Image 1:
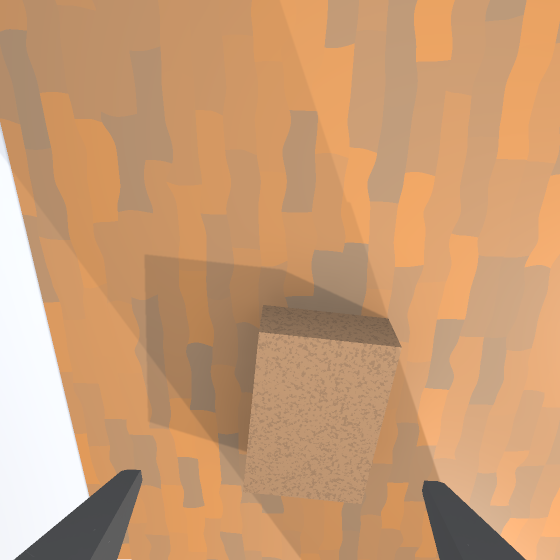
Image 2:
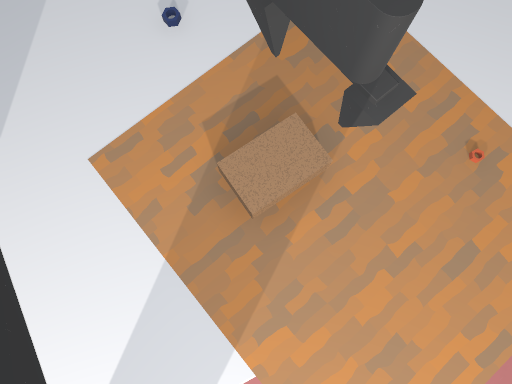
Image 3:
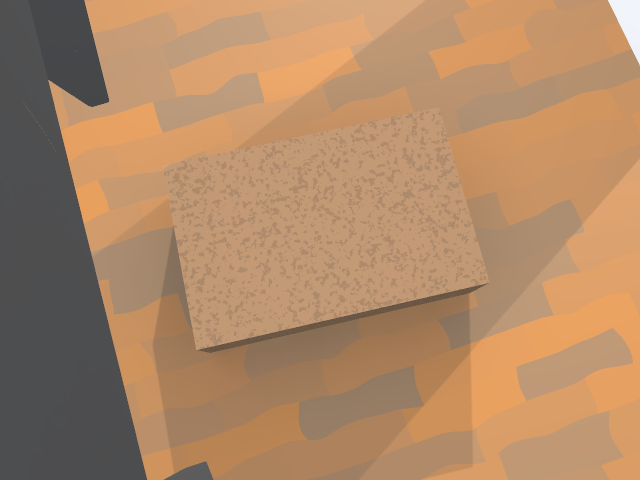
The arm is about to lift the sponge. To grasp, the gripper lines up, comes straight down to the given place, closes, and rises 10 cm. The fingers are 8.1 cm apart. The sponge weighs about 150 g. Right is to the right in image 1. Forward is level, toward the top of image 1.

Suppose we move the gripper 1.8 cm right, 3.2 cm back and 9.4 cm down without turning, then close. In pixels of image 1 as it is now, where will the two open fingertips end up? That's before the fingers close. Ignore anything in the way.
(242, 374) and (395, 379)

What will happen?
It's held firmly, and lifts cleanly.

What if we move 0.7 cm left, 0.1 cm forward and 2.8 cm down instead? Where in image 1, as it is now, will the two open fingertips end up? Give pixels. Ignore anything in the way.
(149, 408) and (380, 416)
